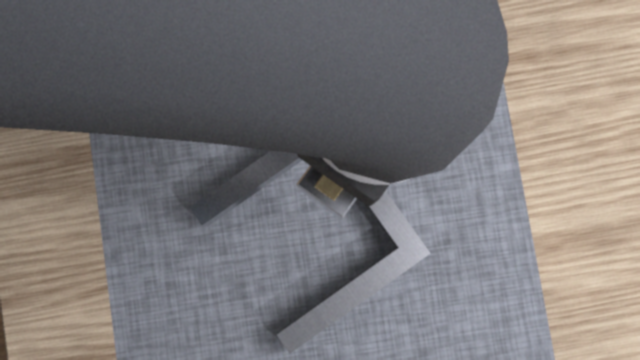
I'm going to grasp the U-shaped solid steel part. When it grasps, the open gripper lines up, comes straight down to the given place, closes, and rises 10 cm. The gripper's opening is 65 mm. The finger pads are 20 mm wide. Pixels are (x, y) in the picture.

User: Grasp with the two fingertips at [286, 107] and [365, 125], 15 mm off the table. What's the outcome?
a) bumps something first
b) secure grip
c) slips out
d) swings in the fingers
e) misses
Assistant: c
